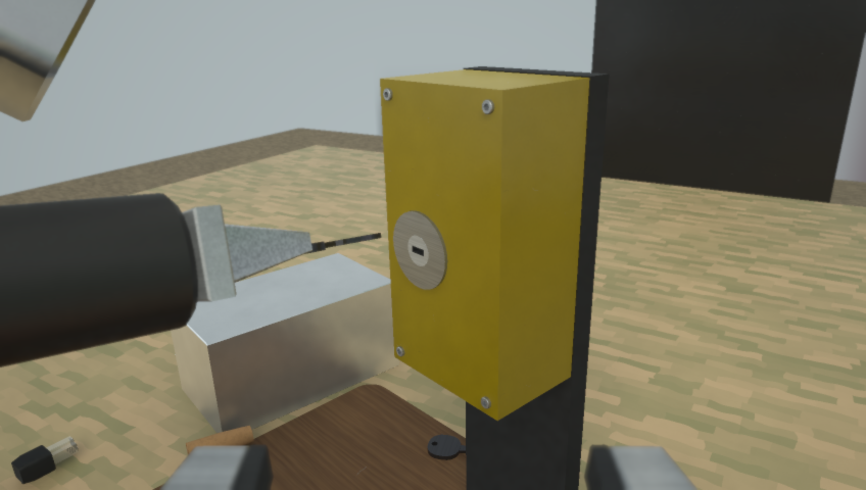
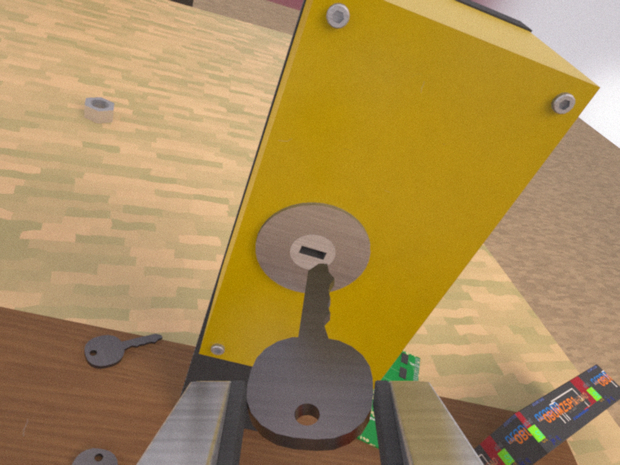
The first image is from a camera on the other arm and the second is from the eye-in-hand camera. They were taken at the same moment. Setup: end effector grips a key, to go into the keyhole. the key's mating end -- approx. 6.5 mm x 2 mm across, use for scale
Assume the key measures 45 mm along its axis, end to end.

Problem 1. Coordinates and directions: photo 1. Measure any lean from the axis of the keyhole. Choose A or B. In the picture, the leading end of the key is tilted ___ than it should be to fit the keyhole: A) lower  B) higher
A
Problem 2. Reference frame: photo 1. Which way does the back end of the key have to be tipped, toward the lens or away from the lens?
Toward the lens
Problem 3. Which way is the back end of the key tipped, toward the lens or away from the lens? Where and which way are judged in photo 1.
Away from the lens
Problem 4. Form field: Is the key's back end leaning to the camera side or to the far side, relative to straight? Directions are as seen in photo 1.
The back end leans 2.6° to the far side.
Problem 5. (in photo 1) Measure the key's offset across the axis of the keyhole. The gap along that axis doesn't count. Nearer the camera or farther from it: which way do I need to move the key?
Farther from it.
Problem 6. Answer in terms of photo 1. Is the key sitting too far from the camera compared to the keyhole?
No
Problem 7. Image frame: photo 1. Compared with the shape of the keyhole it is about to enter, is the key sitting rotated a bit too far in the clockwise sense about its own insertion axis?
No
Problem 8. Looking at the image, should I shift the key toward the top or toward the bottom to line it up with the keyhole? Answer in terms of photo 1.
Shift it toward the bottom of the image.
